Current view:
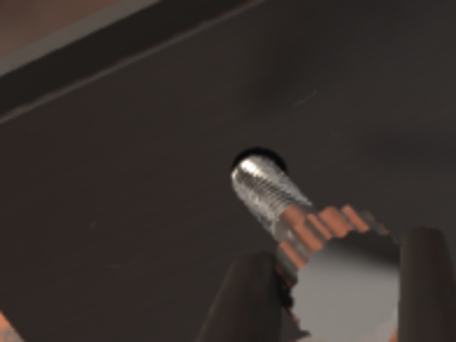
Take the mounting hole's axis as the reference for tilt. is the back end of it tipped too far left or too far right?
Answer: right

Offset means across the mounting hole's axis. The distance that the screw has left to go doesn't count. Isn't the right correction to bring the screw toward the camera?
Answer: No

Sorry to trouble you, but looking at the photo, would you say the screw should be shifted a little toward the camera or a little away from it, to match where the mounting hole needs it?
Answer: away

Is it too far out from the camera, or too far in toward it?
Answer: Too far in toward the camera, 5.5 mm.

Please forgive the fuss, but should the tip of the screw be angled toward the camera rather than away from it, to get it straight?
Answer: Yes

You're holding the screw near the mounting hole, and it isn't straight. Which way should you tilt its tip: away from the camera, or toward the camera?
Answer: toward

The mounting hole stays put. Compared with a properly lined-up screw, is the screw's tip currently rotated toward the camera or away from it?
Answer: The tip is rotated 9° away from the camera.
